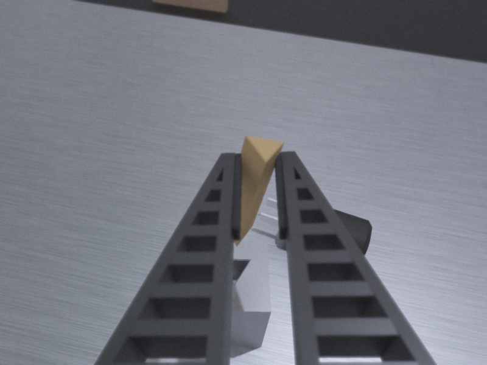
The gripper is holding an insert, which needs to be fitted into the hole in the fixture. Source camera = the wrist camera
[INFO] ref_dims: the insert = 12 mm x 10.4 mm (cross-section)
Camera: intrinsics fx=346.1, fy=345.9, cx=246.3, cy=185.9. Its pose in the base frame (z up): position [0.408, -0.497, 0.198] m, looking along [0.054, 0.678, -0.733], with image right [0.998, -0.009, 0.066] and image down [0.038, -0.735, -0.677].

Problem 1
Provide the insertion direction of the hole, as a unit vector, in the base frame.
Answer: [0.00, 0.00, -1.00]
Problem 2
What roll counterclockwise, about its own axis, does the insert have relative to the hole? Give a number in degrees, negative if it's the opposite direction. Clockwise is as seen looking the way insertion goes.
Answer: -1
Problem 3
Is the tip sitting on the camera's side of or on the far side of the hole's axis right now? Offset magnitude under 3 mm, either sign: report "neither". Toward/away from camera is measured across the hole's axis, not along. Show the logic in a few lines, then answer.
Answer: Tip at (237, 231), hole at (234, 267)
Gap along the axis ≈ 24.2 mm
Pushed straight in, it lands at (234, 264)
Its miss has a component of 3.1 px away from the camera
Scale that way ≈ 2.07 px/mm
Offset = 3.1 / 2.07 = 1.5 mm
Answer: neither
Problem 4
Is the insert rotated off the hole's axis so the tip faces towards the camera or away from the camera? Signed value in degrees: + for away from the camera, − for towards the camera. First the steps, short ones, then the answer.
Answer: Tip at (237, 231)
30 mm back along its center line: (255, 177)
If it were straight, that would be at (241, 177)
The difference has a component of 1.1 px away from the camera
At about 2.25 px/mm, that's 1.1 / 2.25 = 0.5 mm
Its top leans asin(0.5 / 30) = 1° that way, so its tip points towards the camera
Answer: -1
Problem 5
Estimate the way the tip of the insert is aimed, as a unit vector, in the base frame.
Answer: [-0.15, -0.01, -0.99]
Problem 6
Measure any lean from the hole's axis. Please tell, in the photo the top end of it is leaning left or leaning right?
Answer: right
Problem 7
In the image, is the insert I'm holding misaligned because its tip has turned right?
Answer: No
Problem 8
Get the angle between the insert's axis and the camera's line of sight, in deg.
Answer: 37
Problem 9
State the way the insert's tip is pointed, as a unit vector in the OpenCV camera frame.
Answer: [-0.21, 0.67, 0.71]
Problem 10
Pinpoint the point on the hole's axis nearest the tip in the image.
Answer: (237, 235)
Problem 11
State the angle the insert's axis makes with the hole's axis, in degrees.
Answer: 8
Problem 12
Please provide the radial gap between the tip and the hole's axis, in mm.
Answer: 1.5
